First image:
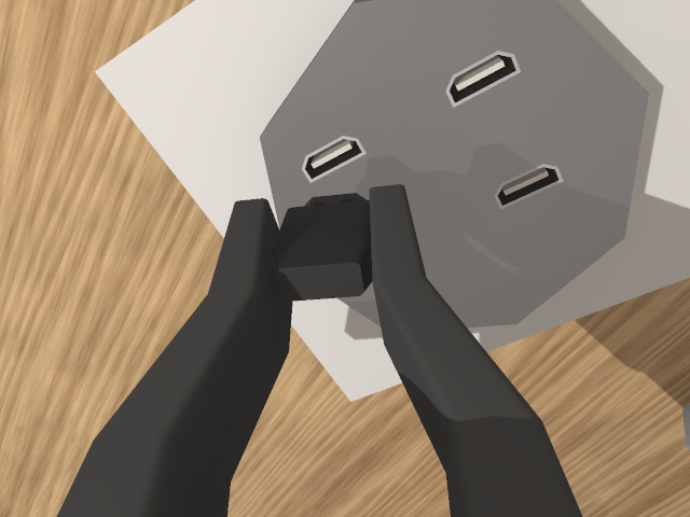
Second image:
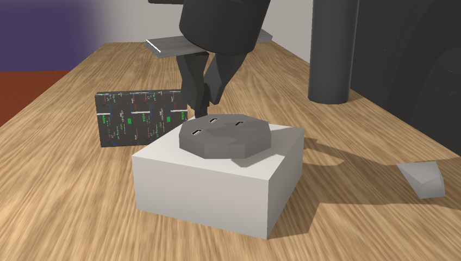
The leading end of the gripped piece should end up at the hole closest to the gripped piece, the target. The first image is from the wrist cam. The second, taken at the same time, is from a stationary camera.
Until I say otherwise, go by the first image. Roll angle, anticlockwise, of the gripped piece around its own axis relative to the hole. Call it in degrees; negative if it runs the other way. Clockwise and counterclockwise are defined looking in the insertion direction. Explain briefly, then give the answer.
Across its tip, its midline runs from [304, 206] to [366, 200]
Matched to the hole, that would run from [309, 217] to [362, 189]
So it's rolled about 22° clockwise
=> -22

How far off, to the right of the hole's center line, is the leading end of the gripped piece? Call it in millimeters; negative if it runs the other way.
3.1

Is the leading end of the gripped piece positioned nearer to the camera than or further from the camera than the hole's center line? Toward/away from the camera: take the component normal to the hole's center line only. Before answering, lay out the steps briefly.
The first image: tip at [335, 203], hole at [331, 157]
The second image: tip at [200, 116], hole at [196, 132]
Let g be the gap along the axis, d the offset away from the first image's camera, and s the offset to the right in the first image
s ≈ 3.1 mm
In the first image it looks 9.7 mm out along the axis: 0.35 g + 0.94 d - 0.03 s = 9.7
In the second image it looks 15.0 mm out along the axis: 0.94 g - 0.33 d + 0.13 s = 15.0
Solving: g = 17.0 mm, d = 4.1 mm
=> further
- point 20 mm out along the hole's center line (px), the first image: [323, 189]
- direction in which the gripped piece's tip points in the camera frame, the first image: [0.06, -0.50, 0.86]
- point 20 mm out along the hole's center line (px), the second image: [196, 112]
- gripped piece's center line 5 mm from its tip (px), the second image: [200, 111]
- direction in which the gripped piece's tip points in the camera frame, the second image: [0.01, 0.94, 0.33]
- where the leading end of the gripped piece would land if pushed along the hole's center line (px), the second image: [201, 132]
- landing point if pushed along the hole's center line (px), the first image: [340, 175]

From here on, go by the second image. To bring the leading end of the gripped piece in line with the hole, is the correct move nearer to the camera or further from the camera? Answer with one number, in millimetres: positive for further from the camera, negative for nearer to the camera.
2.7

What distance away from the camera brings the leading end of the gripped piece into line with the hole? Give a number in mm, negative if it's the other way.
2.7
